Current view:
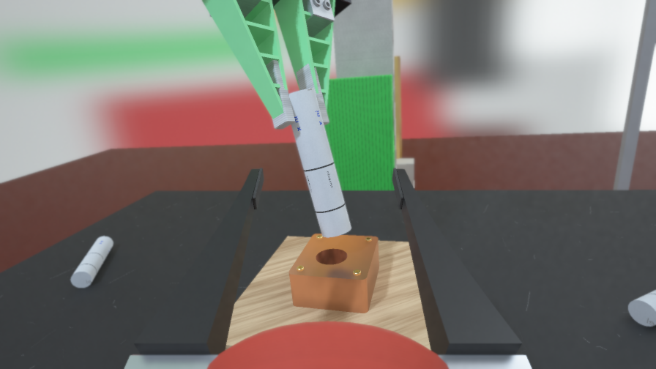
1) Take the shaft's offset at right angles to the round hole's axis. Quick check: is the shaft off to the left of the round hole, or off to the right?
It's off to the right.
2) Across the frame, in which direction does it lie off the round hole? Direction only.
right
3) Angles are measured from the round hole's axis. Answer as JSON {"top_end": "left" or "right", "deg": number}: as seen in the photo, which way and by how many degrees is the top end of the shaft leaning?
{"top_end": "left", "deg": 10}
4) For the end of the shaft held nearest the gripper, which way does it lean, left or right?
left
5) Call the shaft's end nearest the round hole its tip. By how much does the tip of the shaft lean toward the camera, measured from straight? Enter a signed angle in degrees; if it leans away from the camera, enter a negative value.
9°
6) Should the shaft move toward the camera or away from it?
toward
